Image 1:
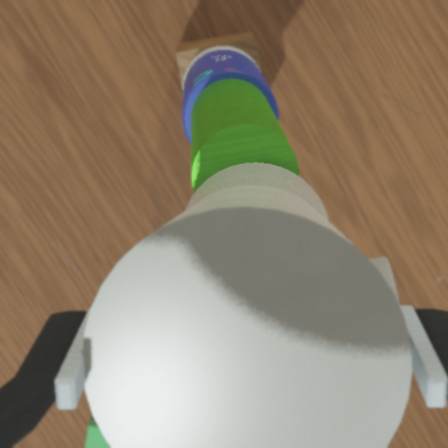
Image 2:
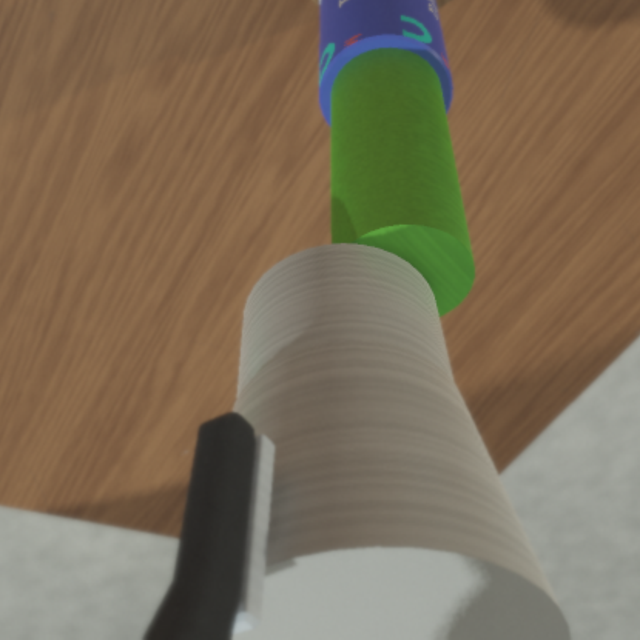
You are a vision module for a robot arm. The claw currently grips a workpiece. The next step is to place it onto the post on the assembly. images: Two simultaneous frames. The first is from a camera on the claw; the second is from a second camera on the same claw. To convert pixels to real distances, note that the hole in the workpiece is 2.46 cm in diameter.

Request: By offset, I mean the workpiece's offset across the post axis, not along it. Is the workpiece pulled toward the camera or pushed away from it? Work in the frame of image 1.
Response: pushed
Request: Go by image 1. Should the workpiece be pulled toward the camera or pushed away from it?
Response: pulled
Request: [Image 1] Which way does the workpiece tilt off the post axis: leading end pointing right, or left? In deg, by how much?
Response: 5° right
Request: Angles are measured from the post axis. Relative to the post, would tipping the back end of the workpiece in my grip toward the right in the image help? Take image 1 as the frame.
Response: Yes
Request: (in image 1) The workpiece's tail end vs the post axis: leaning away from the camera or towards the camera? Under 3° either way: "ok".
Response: Towards
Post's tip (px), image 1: (245, 176)
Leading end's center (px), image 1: (255, 235)
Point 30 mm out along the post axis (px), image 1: (259, 232)
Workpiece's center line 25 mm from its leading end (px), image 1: (252, 277)
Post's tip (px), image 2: (403, 278)
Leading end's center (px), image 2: (340, 322)
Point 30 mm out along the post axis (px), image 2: (418, 439)
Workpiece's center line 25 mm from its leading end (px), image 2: (349, 438)
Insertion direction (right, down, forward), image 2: [-0.02, -0.70, 0.71]
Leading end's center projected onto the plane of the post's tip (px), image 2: (340, 311)
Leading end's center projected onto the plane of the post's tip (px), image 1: (254, 230)
